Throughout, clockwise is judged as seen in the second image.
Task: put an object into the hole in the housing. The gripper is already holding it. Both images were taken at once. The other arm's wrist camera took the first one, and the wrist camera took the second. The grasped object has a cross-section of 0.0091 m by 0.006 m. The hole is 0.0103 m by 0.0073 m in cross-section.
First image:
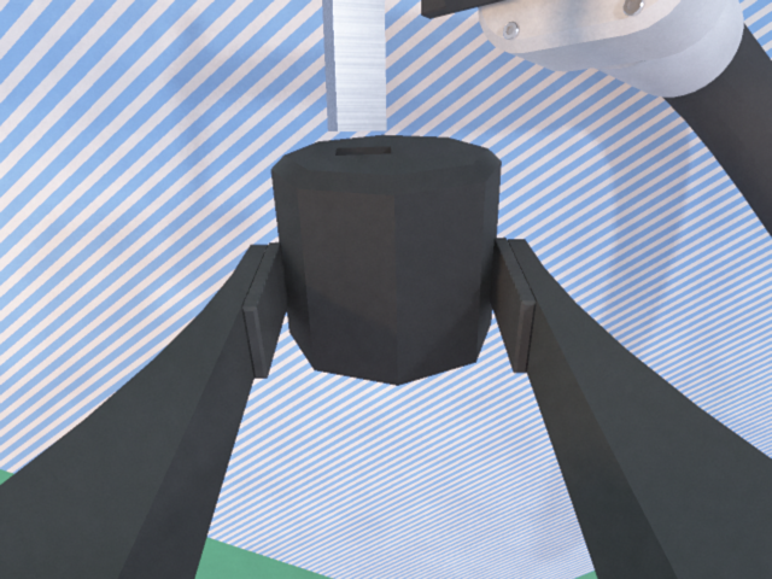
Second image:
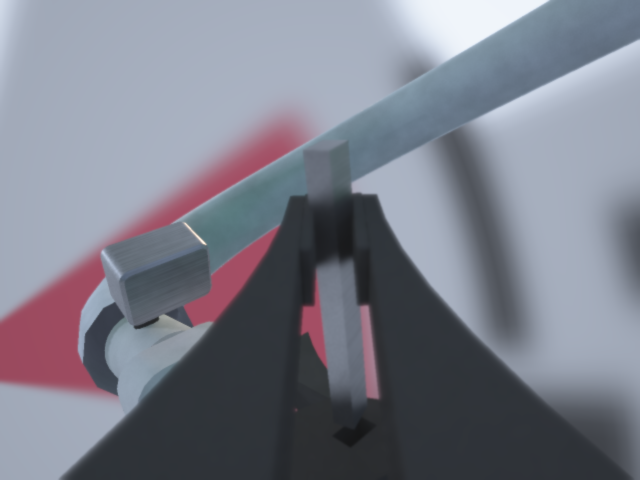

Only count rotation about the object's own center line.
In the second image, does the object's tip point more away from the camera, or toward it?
Away

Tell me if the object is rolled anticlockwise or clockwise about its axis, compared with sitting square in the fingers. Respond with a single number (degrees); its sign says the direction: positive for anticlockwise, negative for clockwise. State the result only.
-27
